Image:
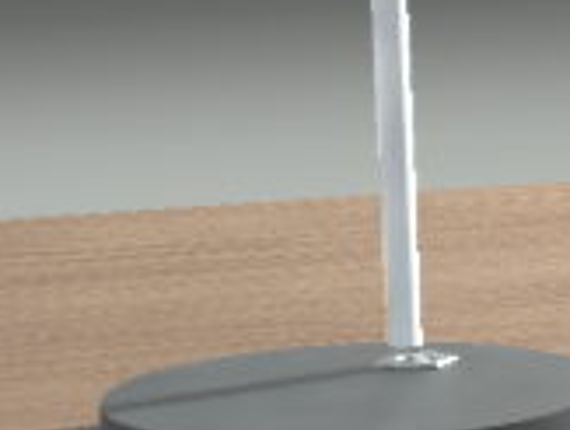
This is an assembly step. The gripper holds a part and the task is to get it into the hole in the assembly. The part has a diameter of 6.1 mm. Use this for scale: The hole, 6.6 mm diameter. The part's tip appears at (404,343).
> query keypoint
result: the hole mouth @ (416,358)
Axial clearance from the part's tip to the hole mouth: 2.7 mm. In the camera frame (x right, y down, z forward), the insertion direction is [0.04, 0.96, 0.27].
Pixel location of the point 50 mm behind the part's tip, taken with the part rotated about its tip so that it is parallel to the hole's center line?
(391,63)
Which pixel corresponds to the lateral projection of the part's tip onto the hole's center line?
(415,343)
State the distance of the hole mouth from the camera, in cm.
49.7 cm
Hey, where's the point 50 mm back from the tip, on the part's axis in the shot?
(391,65)
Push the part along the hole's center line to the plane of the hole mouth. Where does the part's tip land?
(404,358)
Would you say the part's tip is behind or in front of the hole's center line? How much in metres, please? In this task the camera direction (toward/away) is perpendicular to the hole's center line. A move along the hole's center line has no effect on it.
Unclear from this view: somewhere between 0.0090 m in front and 0.0060 m behind. I'd look again from closer, or from another side.
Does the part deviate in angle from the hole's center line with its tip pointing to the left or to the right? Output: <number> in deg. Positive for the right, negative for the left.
0.0
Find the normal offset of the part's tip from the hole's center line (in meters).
0.0021 m
